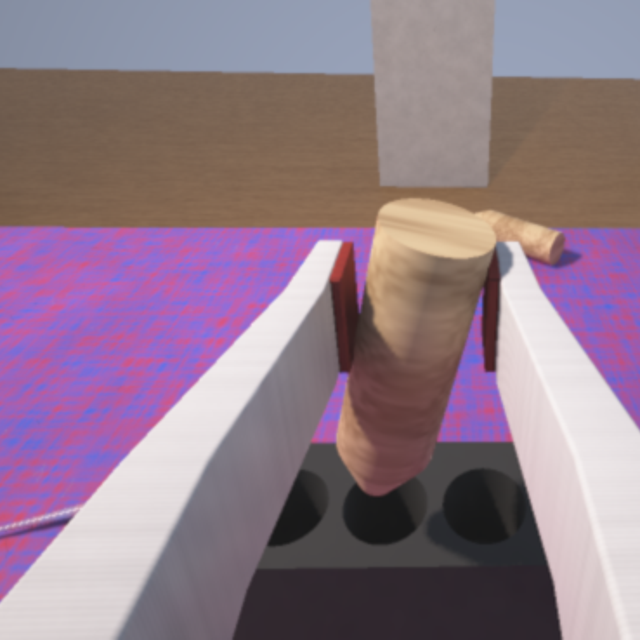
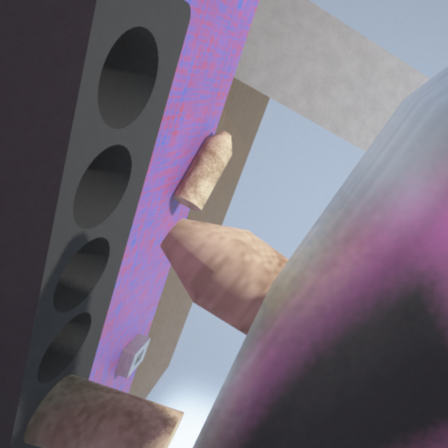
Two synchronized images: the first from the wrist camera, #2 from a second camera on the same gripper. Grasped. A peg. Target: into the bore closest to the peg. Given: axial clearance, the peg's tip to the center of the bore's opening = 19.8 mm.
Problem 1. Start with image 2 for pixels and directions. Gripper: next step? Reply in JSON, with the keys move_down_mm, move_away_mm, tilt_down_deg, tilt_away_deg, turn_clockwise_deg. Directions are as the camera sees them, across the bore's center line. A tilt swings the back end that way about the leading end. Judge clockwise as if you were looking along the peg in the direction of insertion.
{"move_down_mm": -3.2, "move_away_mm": 7.3, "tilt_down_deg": -11, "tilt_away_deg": -6, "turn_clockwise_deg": 0}
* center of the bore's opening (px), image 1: (385, 504)
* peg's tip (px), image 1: (376, 479)
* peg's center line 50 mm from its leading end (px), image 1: (417, 309)
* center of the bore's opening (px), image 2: (104, 187)
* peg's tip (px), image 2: (172, 232)
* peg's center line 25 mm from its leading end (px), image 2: (261, 292)
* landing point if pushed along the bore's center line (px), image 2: (84, 193)
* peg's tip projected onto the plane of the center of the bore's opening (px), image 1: (380, 533)
